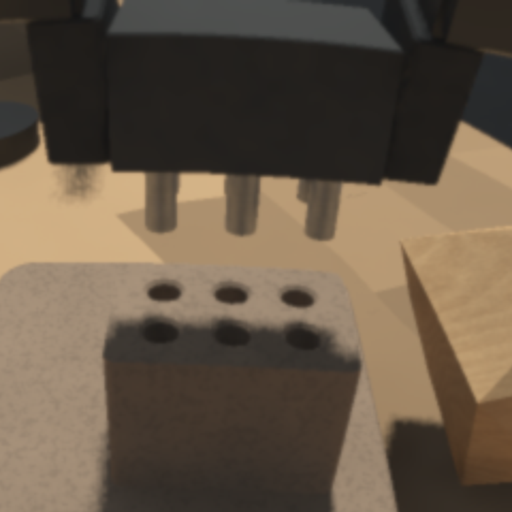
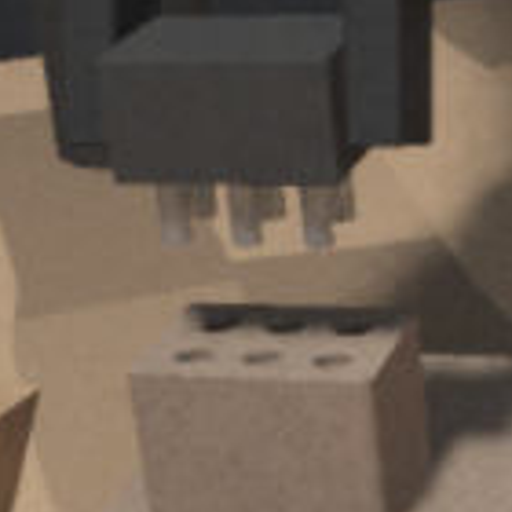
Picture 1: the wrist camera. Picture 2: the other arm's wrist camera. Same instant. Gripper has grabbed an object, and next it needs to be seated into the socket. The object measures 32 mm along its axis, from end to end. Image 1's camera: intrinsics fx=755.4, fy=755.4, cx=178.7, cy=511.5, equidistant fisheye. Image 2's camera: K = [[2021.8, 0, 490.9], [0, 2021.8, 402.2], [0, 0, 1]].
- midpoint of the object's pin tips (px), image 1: (239, 210)
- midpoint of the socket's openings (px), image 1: (232, 311)
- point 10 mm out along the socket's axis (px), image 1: (235, 262)
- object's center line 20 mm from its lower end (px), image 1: (247, 92)
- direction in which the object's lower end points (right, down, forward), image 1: [-0.01, 0.63, 0.77]
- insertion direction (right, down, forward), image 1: [-0.02, 0.63, 0.77]
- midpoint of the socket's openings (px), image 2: (275, 340)
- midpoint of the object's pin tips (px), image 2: (260, 229)
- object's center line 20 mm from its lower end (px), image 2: (245, 110)
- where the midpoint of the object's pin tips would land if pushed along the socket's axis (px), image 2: (274, 340)
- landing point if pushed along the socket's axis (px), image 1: (232, 310)
